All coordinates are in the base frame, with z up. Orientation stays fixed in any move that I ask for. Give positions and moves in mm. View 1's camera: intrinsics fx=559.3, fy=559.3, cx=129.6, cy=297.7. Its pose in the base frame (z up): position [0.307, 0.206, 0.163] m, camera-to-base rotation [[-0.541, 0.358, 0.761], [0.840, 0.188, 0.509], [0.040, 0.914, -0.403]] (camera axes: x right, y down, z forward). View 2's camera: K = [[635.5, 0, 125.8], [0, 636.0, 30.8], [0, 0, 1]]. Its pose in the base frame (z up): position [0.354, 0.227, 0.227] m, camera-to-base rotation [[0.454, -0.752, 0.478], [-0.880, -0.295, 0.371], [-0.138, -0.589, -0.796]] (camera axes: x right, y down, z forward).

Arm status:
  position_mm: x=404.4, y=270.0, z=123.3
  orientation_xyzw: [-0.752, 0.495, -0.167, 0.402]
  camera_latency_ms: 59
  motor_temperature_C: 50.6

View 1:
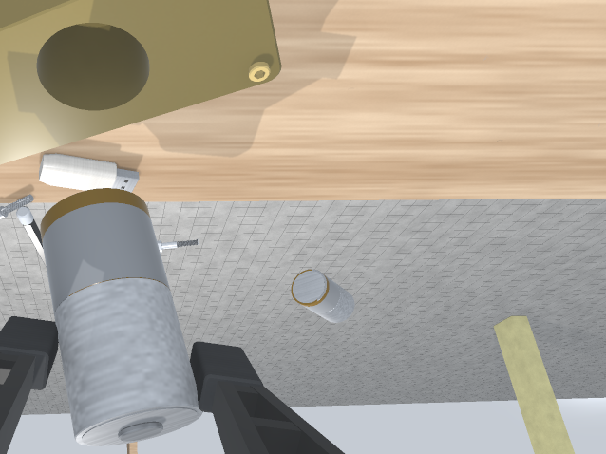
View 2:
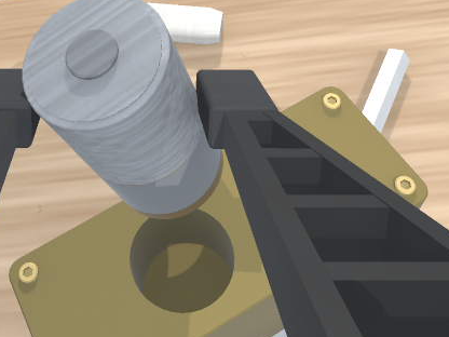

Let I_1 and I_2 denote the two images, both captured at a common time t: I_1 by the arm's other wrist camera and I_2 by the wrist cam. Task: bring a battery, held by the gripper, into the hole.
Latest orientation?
[-0.752, 0.495, -0.167, 0.402]
